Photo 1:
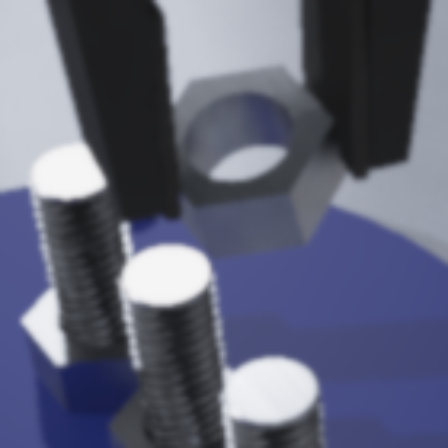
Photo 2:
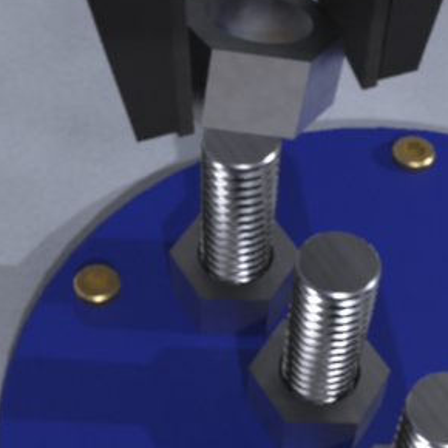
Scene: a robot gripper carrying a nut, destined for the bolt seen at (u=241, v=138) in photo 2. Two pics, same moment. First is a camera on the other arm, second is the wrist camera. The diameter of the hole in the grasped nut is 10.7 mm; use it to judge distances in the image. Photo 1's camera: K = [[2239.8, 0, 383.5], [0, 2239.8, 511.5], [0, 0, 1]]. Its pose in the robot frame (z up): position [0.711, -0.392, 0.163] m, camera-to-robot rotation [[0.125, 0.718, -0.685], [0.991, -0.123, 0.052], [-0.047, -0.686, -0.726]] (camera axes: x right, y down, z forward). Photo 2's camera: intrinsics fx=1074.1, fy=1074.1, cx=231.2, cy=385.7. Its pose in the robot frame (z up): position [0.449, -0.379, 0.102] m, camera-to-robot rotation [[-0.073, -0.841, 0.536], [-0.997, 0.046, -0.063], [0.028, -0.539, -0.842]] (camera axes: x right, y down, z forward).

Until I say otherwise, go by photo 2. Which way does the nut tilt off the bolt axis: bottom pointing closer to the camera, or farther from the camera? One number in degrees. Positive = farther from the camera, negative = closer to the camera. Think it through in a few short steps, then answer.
If it were straight, the nut would be seen about 48° from end-on
It's seen about 61° from end-on
Its back end leans 61 - 48 = 13° farther from the camera, so its bottom points closer to the camera
Final answer: -13
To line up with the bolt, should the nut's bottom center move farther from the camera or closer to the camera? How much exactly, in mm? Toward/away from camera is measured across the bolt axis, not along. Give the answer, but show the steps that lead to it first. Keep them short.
Photo 2: bottom at (245, 94), bolt at (241, 138)
Photo 1: bottom at (256, 189), bolt at (270, 390)
Let g be the gap along the axis, d the offset away from photo 2's camera, and s the offset to the right in photo 2
s ≈ 0.2 mm
In photo 2 it looks 4.4 mm out along the axis: 0.72 g + 0.7 d = 4.4
In photo 1 it looks 19.9 mm out along the axis: 0.73 g - 0.68 d + 0.07 s = 19.9
Solving: g = 16.9 mm, d = -11.1 mm
Final answer: Farther, 11.1 mm
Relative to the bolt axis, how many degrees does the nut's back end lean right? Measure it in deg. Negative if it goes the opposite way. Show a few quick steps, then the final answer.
Bottom at (245, 94)
10 mm back along its center line: (261, 2)
If it were straight, that would be at (249, 14)
The difference has a component of 11.7 px right
At about 10.38 px/mm, that's 11.7 / 10.38 = 1.1 mm
Its back end leans asin(1.1 / 10) = 6° that way, so its bottom points left
Final answer: 6
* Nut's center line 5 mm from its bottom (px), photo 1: (246, 158)
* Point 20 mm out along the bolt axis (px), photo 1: (253, 237)
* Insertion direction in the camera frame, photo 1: [0.05, 0.69, 0.73]
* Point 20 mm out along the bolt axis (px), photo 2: (248, 0)
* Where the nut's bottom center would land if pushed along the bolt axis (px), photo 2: (239, 206)
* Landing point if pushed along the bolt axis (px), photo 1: (271, 317)
